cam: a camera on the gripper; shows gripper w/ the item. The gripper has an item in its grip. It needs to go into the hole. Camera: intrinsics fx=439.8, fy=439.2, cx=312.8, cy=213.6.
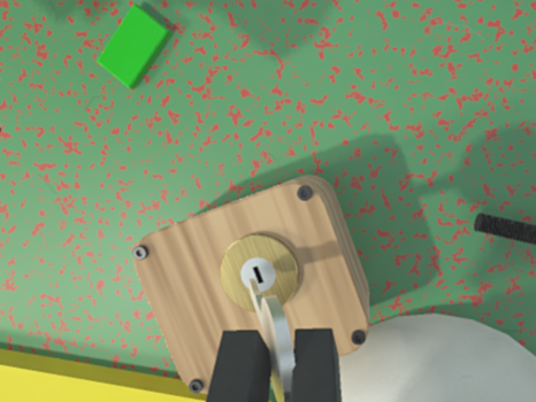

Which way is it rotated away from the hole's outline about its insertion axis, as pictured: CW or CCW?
CW

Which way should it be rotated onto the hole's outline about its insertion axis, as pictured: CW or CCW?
CCW

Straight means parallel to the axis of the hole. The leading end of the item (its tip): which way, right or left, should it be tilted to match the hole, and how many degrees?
Right, 22°

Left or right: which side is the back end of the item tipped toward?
Right

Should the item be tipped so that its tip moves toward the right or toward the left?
Its tip should move toward the right.

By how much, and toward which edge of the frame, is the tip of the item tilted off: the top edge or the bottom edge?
4° toward the top edge
